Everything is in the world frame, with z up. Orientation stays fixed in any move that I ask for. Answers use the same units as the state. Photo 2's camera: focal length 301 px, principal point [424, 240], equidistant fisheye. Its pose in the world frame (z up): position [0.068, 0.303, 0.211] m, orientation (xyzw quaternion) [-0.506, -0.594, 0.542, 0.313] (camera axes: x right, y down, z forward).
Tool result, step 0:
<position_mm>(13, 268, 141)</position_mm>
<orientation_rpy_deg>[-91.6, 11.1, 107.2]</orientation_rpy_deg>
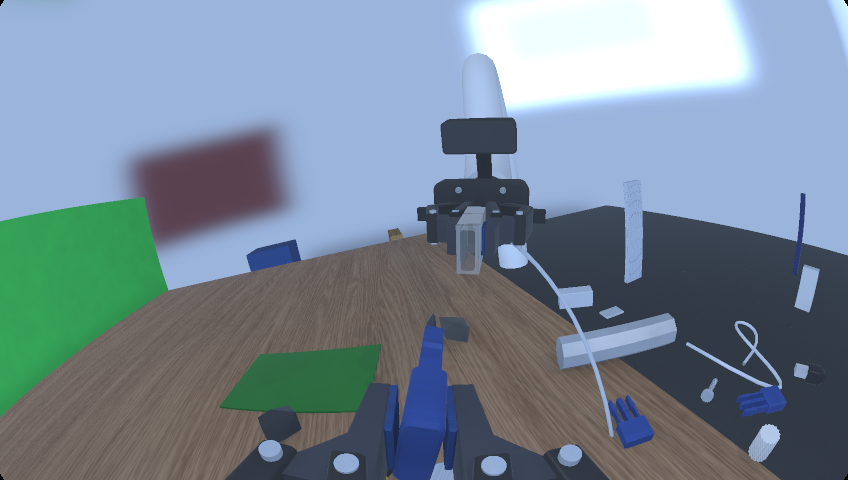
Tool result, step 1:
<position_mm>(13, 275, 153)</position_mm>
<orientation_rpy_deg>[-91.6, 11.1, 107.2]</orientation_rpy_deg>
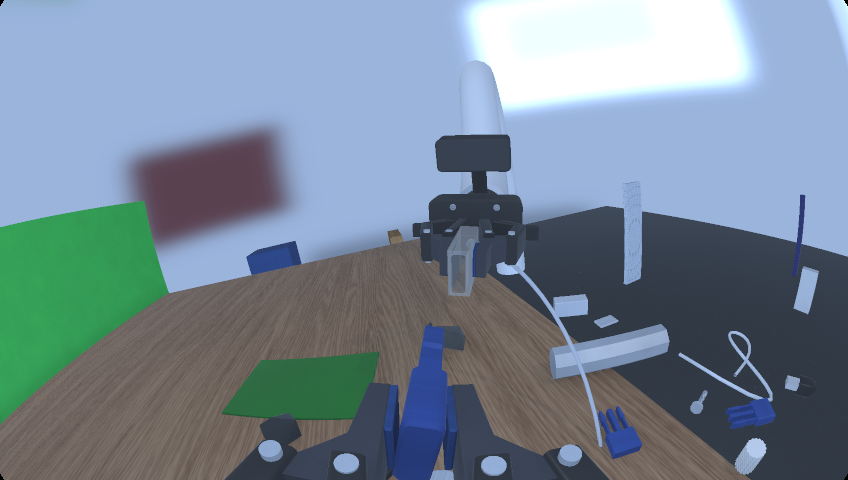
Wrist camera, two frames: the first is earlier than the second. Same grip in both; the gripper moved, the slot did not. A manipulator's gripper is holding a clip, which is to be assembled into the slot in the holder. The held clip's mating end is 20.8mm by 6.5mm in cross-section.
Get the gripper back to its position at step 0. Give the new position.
(13, 268, 141)
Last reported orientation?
[-91.6, 11.1, 107.2]
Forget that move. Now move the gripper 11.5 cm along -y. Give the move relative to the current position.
(0, -115, 0)
